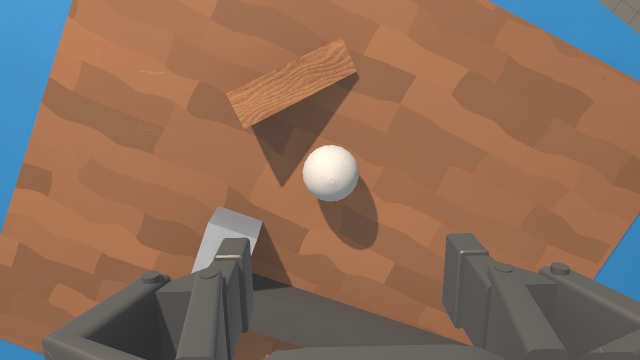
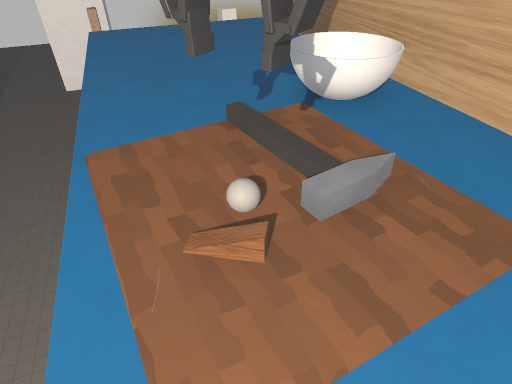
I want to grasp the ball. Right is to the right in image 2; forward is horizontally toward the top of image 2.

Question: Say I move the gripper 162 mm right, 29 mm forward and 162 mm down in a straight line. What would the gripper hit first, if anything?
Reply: The hammer
